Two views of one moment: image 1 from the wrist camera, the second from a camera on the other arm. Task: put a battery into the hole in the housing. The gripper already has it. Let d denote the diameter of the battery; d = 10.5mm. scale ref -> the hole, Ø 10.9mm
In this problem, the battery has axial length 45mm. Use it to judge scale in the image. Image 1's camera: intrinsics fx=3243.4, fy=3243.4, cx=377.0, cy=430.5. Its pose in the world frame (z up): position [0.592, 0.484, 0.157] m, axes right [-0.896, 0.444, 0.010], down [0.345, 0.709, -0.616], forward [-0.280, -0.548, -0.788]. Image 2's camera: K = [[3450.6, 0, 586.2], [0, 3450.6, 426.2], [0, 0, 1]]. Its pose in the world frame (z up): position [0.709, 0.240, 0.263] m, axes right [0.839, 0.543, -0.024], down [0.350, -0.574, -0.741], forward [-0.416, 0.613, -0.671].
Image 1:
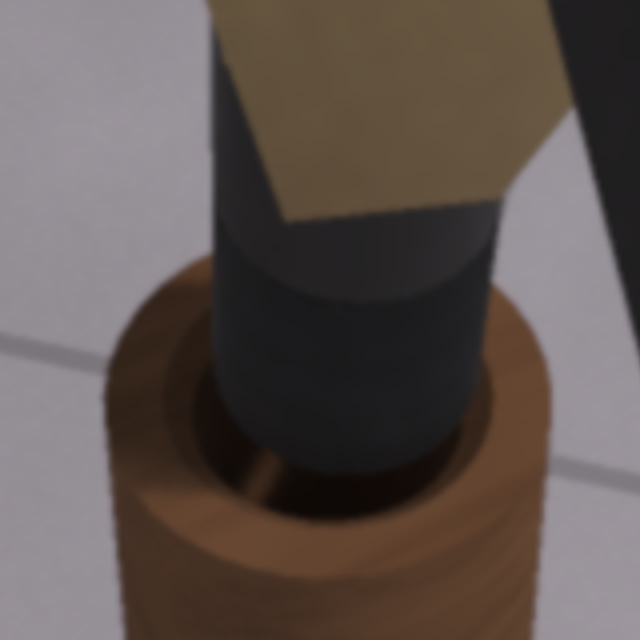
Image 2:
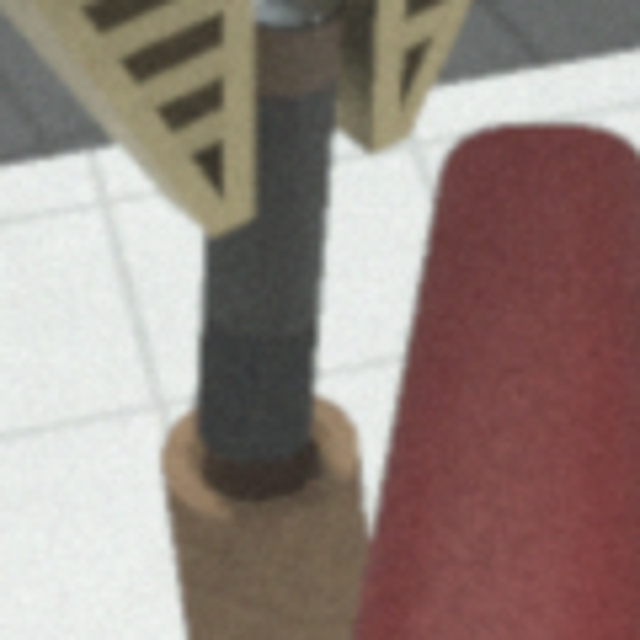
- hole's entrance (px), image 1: [328, 394]
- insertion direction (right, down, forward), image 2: [0.02, 0.74, 0.67]
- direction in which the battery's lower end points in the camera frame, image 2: [-0.11, 0.81, 0.58]
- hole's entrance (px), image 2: [260, 451]
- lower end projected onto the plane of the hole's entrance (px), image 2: [255, 446]
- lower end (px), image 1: [346, 361]
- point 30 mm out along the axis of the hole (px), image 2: [228, 186]
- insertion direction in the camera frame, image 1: [-0.01, 0.62, 0.79]
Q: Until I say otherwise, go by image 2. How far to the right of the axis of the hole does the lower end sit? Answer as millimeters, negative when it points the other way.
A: -0.4
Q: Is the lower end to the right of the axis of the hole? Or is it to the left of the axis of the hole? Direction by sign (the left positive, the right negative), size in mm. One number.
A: 0.4
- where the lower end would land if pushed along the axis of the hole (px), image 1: [346, 392]
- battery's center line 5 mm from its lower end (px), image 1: [350, 296]
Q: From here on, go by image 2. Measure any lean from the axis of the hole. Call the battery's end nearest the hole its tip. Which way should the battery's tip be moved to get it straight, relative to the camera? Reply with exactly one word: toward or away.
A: away
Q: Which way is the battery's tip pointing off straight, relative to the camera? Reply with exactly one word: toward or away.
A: toward
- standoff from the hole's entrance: 2.0 mm
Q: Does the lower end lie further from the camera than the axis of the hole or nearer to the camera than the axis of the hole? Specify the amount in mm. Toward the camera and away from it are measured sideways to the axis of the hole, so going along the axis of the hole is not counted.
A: 0.6 mm further
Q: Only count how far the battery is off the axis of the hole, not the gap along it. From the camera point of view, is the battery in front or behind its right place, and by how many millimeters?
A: Behind, 0.6 mm
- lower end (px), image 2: [253, 430]
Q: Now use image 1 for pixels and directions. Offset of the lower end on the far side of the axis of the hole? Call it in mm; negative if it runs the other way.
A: 0.1
